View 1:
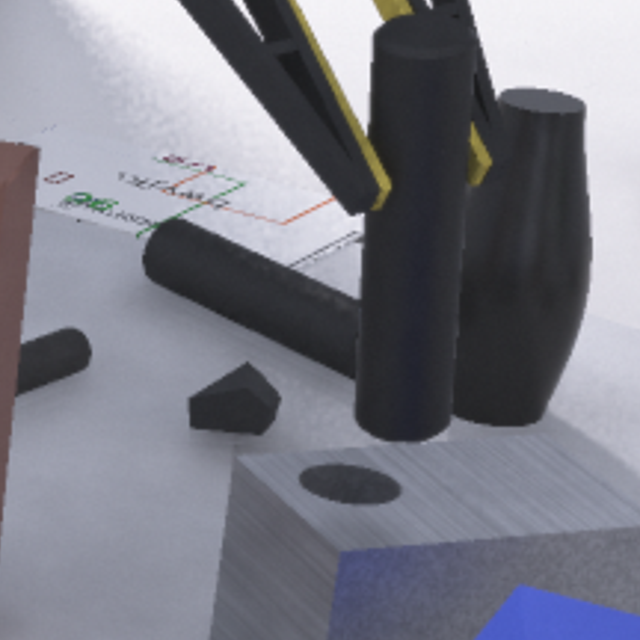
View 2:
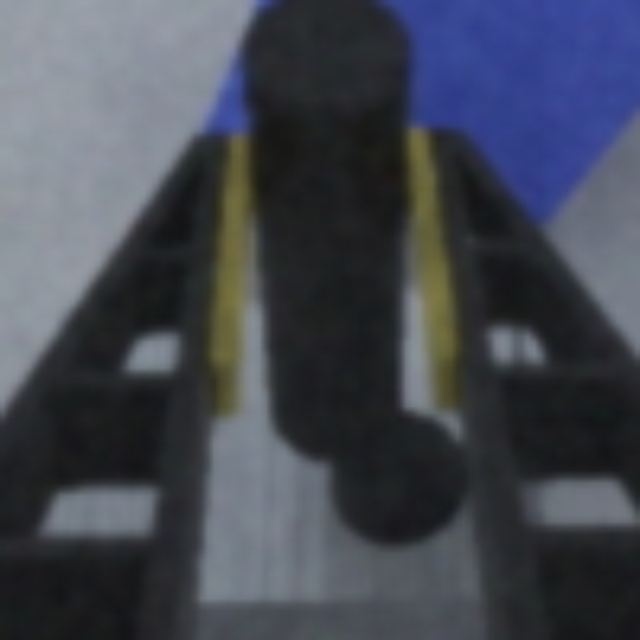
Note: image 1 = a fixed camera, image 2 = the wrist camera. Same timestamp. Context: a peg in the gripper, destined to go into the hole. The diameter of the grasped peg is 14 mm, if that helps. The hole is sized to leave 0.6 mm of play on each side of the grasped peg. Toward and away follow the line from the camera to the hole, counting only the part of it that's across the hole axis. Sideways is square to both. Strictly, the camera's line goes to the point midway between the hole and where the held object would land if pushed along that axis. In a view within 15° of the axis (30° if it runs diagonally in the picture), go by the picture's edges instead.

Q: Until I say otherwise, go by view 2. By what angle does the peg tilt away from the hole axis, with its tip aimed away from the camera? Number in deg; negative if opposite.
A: -1

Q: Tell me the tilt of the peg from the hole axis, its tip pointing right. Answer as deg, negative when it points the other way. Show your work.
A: Tip at [335, 407]
50 mm back along its center line: [328, 127]
If it were straight, that would be at [232, 176]
The difference has a component of 108.0 px right
At about 11.8 px/mm, that's 108.0 / 11.8 = 9.2 mm
Its back end leans asin(9.2 / 50) = 11° that way, so its tip points left
Final answer: -11

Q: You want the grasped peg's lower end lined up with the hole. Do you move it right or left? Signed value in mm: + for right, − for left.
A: 3.2

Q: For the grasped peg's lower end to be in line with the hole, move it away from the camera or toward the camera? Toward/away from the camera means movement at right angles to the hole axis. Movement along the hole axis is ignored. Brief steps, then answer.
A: View 2: tip at [335, 407], hole at [397, 477]
View 1: tip at [402, 422], hole at [350, 484]
Let g be the gap along the axis, d the offset away from view 2's camera, and s the offset to the right in view 2
s ≈ -3.2 mm
In view 2 it looks 9.0 mm out along the axis: 0.37 g + 0.93 d + 0.02 s = 9.0
In view 1 it looks 10.0 mm out along the axis: 0.93 g - 0.22 d - 0.3 s = 10.0
Solving: g = 11.0 mm, d = 5.4 mm
Final answer: toward
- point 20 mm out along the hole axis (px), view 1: [369, 357]
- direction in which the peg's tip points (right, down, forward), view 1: [0.05, 0.82, 0.57]
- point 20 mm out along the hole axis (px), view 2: [368, 404]
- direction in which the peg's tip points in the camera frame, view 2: [0.03, 0.66, 0.75]
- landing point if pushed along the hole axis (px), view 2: [353, 446]
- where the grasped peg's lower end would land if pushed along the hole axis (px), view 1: [391, 491]

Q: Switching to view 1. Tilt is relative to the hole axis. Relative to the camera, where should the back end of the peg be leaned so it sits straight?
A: Away from the camera

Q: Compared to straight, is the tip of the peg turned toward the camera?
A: No
